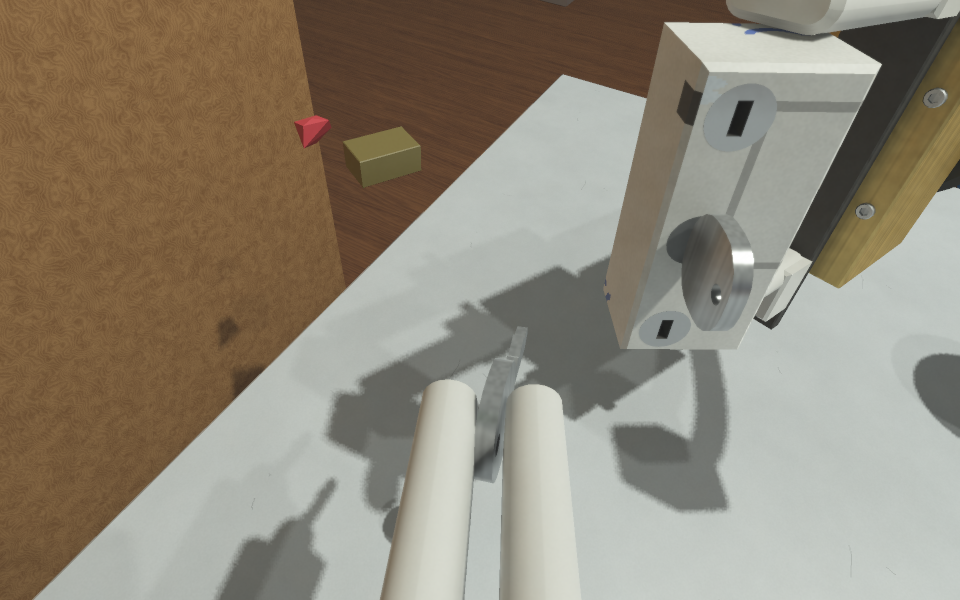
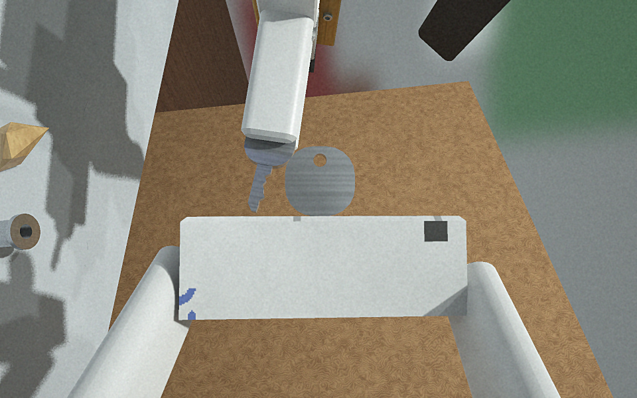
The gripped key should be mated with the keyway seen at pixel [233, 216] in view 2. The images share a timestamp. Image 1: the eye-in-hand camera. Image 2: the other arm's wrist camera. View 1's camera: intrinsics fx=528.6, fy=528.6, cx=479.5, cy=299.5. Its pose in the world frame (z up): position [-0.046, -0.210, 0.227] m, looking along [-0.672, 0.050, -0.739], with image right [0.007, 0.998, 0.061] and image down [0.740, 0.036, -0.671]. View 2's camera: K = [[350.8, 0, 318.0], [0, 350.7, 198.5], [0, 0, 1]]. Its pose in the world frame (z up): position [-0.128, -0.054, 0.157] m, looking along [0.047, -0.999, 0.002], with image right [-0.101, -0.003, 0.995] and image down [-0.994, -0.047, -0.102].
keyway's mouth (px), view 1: [664, 329]
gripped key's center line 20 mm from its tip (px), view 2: [265, 166]
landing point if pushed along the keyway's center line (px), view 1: [521, 325]
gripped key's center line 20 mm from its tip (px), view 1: [506, 383]
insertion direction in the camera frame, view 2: [0.00, 1.00, -0.05]
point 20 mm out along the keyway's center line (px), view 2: [233, 150]
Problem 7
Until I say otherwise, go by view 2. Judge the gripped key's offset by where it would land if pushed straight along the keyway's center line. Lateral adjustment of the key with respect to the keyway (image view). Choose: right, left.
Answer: Left
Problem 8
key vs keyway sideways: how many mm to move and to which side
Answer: 7 mm, left
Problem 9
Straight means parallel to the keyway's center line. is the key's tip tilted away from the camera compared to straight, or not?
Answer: no
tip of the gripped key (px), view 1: [522, 330]
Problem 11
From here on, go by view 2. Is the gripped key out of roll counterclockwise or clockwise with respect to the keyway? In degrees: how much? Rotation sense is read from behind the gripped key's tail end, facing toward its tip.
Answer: 0.6° counterclockwise
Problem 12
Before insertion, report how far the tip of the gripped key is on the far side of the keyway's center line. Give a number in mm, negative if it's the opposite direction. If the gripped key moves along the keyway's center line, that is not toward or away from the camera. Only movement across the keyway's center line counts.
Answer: +34
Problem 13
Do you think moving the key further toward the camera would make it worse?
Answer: No
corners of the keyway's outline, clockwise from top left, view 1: [662, 319], [673, 319], [667, 338], [655, 338]
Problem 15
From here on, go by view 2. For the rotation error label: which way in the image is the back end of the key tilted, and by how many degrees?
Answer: Right, 13.2°
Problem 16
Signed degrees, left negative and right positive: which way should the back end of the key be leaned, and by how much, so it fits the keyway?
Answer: -13.2°
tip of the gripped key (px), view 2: [253, 212]
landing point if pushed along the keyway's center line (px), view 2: [253, 216]
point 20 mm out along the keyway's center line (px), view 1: [690, 396]
